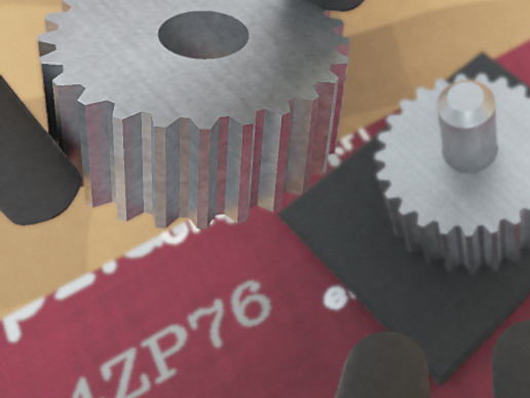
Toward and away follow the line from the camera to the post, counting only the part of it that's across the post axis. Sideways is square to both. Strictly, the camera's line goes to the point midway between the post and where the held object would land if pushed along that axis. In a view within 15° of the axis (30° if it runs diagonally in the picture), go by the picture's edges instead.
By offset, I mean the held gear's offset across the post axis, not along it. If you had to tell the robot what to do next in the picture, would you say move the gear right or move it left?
I'd say move it right.
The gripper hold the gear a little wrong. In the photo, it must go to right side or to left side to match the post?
Right side
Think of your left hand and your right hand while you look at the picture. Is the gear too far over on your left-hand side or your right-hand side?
It's too far over on the left-hand side.
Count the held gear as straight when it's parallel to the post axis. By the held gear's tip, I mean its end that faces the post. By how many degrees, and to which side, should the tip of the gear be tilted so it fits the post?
18° to the right
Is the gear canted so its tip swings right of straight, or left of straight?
Left
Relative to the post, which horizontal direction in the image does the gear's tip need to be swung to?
Right
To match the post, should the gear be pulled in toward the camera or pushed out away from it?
Pushed out
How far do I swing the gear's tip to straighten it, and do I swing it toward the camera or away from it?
12°, away from the camera
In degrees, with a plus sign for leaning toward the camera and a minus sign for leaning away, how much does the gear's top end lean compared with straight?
-12°
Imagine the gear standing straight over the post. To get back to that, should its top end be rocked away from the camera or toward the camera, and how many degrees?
Toward the camera, 12 degrees.
